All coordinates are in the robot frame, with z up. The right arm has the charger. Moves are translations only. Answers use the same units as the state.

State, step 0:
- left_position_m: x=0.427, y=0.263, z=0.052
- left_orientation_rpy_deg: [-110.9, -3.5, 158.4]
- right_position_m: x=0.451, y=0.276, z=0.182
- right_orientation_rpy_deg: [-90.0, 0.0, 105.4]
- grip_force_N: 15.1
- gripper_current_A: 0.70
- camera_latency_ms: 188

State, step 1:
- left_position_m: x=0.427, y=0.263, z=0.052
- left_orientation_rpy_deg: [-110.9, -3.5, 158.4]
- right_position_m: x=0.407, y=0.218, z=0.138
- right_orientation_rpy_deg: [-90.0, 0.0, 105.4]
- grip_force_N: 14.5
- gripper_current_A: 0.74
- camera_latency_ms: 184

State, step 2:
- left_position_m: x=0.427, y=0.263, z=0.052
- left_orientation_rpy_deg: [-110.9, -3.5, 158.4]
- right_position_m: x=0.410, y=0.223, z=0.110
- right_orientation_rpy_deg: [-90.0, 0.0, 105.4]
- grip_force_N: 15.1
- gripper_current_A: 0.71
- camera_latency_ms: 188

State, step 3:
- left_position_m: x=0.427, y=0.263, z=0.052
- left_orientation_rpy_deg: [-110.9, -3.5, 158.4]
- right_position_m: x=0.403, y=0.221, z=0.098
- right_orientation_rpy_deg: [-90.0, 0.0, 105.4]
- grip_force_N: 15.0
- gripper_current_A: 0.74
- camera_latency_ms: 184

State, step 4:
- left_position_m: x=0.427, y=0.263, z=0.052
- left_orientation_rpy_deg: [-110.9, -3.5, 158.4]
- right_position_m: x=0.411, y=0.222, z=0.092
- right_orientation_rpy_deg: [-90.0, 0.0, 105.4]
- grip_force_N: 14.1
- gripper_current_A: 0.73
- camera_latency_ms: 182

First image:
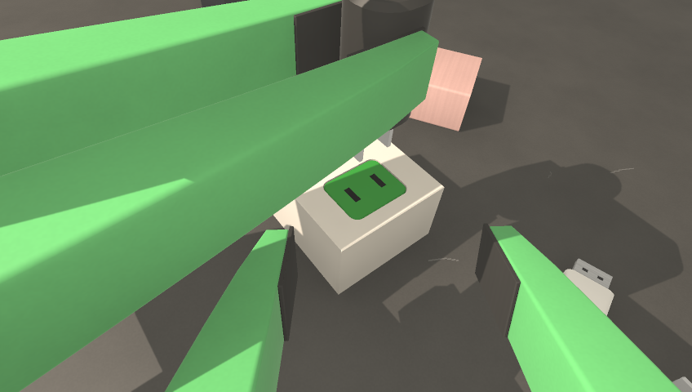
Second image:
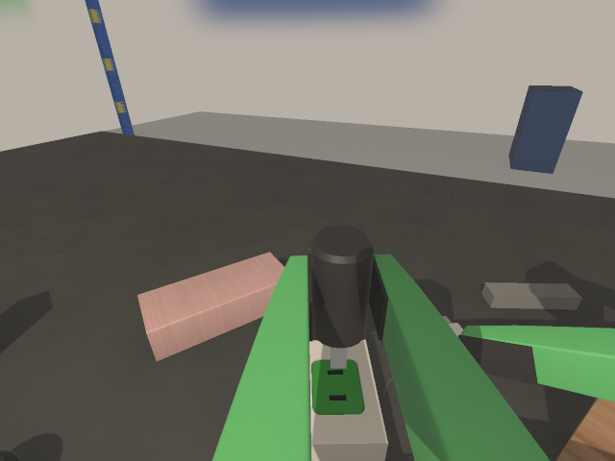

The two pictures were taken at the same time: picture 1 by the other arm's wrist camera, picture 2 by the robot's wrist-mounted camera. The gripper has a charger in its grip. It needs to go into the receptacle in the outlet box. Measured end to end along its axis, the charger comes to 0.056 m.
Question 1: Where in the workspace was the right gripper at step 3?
x=0.403, y=0.221, z=0.098
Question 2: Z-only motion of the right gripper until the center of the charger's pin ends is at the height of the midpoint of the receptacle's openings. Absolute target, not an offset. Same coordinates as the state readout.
x=0.411, y=0.222, z=0.072
